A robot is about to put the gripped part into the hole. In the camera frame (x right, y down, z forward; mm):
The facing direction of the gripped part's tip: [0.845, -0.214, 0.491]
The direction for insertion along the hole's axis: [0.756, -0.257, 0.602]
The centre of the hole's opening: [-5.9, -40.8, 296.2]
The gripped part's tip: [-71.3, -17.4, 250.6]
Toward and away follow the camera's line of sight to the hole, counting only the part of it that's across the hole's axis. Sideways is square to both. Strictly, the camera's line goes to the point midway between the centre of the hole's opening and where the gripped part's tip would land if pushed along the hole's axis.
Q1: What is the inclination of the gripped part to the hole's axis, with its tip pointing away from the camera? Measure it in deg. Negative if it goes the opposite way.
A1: -8.1
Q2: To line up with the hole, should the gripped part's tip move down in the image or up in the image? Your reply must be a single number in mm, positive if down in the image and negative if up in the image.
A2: -1.9
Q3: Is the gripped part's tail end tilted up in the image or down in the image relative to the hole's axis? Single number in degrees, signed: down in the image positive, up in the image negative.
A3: -2.7
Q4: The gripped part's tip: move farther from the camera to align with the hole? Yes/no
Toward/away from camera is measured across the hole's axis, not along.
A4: No
